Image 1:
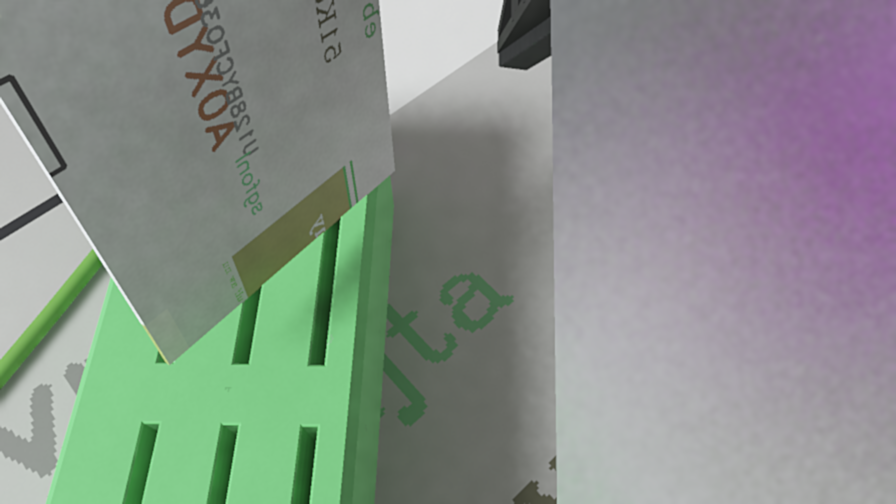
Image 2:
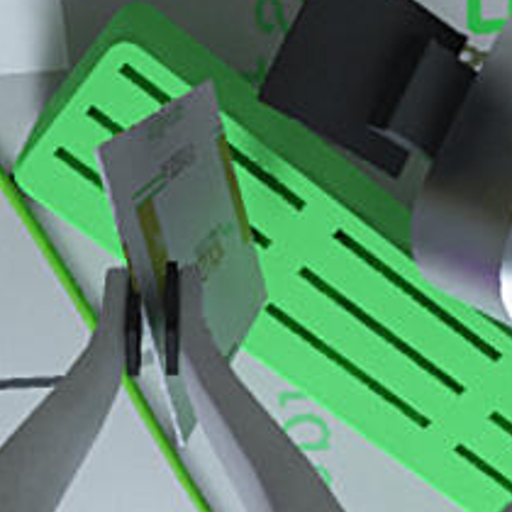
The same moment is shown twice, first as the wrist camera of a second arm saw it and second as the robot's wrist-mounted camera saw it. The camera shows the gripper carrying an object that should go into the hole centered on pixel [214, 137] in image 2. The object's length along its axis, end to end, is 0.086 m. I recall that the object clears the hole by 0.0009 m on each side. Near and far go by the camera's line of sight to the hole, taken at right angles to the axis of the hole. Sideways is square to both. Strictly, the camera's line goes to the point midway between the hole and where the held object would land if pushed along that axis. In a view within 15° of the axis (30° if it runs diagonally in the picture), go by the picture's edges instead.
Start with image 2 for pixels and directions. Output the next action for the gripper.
Swing the object's rear end 11° right and 7° to the far side, pivoting on its tip. Turn it 35° counterclockwise, as seen from its rear end. Move the object 6 mm left and 10 mm to the near side. Then guide it straight in.
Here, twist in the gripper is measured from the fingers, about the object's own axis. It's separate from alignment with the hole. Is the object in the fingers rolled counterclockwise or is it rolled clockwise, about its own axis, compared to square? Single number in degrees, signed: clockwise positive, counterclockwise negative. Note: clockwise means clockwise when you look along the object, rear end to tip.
-14
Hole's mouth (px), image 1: [333, 225]
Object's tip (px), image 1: [295, 255]
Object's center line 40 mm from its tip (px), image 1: [236, 48]
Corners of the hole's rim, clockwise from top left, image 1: [339, 112], [352, 112], [324, 364], [309, 364]
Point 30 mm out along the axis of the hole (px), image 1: [303, 126]
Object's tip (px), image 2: [238, 190]
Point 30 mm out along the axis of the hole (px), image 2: [211, 181]
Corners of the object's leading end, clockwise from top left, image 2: [209, 85], [212, 84], [267, 291], [263, 292]
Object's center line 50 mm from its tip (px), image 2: [189, 246]
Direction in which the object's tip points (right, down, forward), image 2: [0.24, -0.30, 0.92]
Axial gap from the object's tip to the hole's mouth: 8 mm
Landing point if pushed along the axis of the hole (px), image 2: [239, 178]
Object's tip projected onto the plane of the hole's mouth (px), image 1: [304, 276]
